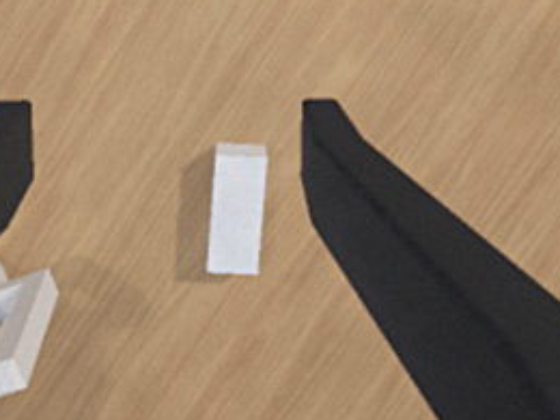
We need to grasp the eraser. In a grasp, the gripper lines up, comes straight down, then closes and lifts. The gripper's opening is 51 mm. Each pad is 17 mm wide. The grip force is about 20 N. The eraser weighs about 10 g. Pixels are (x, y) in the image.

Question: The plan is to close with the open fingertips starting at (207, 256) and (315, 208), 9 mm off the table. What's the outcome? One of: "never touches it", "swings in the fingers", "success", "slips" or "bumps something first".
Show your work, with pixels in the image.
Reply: Way in: a finger hits the eraser at (208, 260).
Answer: bumps something first
